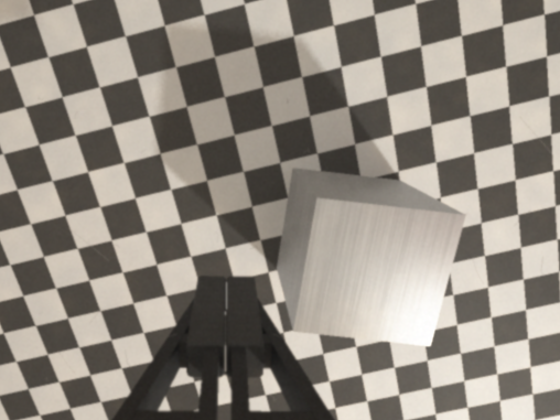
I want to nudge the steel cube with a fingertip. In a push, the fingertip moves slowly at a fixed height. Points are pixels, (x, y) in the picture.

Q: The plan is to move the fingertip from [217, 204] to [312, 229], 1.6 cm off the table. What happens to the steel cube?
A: It slides along with almost no turn.
